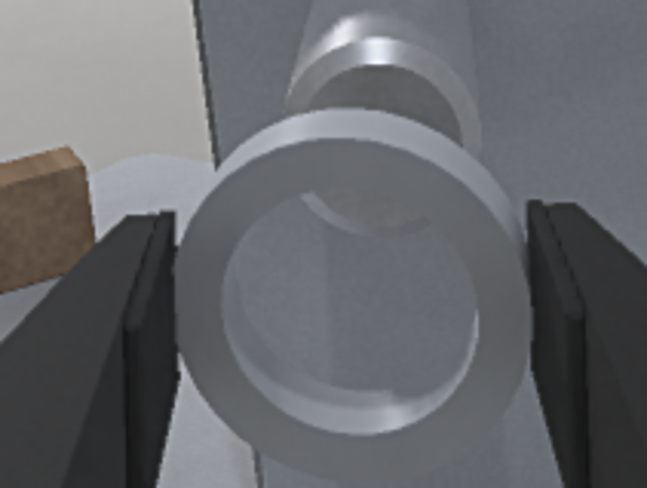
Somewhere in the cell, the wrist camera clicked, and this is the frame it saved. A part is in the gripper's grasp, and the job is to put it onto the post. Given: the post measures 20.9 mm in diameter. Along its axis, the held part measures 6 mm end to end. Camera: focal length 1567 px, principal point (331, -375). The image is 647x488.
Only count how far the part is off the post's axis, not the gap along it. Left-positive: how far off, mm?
1 mm

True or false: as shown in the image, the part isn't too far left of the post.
False

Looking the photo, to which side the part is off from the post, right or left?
Left

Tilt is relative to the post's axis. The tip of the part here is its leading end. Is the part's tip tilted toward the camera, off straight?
Yes.

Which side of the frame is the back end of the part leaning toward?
Left

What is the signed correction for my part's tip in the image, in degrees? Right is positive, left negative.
-4°

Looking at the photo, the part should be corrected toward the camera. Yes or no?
Yes

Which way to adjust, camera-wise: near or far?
Near.

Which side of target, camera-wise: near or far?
Far.
